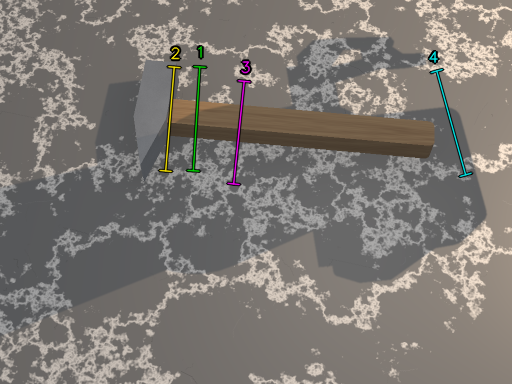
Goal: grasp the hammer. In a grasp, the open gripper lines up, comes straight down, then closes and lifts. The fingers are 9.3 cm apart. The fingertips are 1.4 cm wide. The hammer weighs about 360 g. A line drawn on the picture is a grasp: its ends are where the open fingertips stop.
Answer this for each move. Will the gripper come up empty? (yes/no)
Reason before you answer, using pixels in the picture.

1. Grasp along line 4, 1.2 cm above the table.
Open fingertips: (436, 71) and (465, 174)
Way in: clear.
Between the pads: nothing. They close 0.8 cm to the side of it.
Answer: yes
